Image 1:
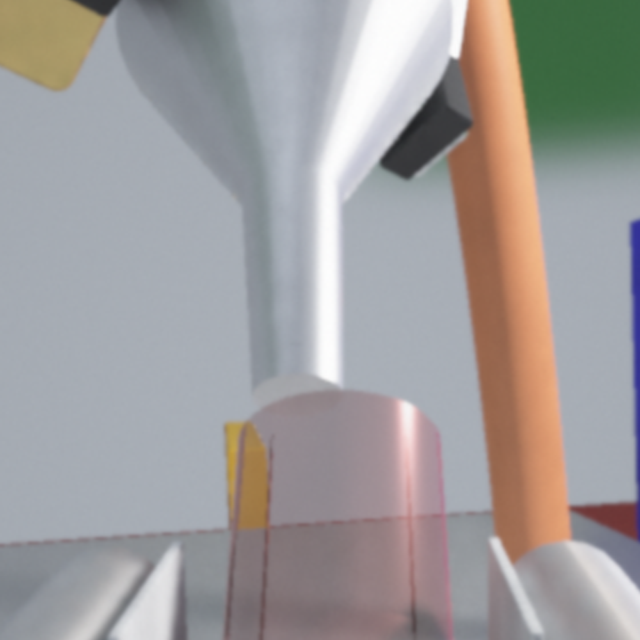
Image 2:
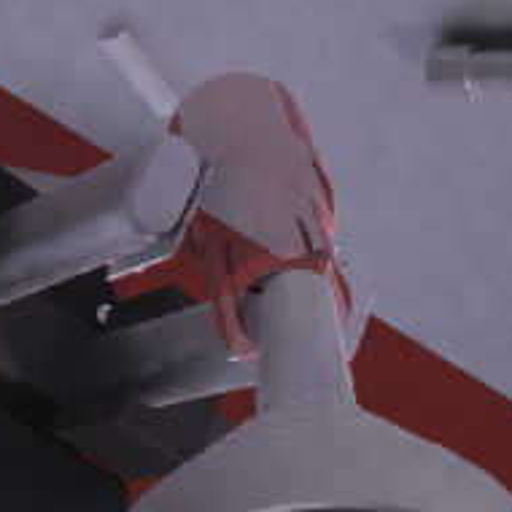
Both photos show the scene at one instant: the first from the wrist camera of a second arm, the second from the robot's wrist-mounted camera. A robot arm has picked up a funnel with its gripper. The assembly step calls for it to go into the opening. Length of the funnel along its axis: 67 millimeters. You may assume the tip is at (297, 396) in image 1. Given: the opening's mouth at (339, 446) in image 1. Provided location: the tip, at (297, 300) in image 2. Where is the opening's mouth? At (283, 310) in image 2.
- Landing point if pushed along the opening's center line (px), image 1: (294, 477)
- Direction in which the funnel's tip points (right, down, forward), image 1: [0.05, 0.87, -0.48]
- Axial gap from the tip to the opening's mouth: 10.5 mm

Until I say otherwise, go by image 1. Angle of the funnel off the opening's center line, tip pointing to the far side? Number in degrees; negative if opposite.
6

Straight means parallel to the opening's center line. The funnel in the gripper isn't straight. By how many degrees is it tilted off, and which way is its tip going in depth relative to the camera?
6°, tip away from the camera
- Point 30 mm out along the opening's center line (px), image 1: (341, 229)
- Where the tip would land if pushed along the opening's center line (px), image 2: (286, 263)
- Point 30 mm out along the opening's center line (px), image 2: (316, 434)
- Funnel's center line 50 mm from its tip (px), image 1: (288, 78)

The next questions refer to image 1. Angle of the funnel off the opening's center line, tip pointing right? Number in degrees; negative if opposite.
3

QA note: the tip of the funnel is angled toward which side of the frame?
Right
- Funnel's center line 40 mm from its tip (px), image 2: (313, 500)

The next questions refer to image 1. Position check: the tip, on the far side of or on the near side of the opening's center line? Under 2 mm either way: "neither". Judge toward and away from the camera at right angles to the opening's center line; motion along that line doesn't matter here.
Far side

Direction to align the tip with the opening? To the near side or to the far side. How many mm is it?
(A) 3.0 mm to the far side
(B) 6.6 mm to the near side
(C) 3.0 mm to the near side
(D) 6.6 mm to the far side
B

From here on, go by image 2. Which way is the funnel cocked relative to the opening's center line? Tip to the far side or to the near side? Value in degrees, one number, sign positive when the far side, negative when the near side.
-1

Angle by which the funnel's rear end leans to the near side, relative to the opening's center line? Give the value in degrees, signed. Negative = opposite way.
-1
